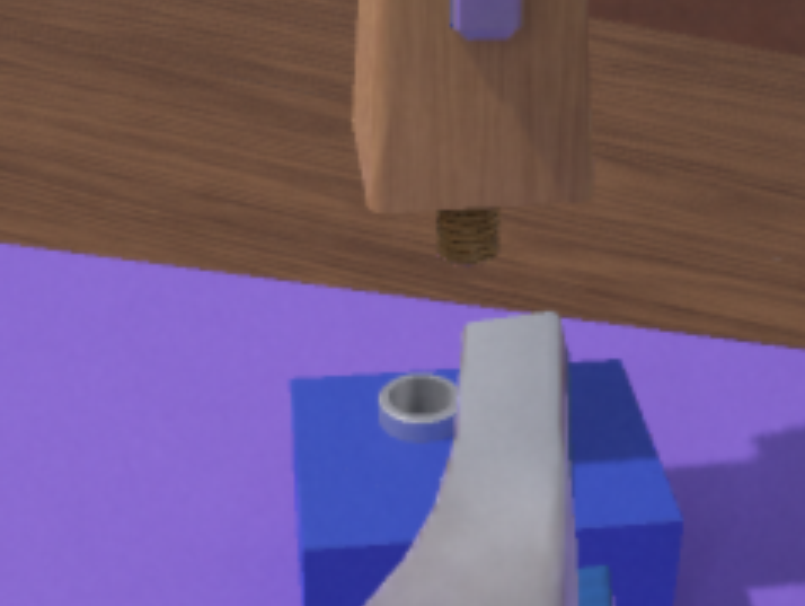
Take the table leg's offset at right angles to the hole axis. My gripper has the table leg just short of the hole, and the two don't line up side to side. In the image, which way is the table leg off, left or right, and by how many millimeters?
Right, 6.9 mm

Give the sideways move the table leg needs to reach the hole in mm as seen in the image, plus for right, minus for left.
-6.9 mm
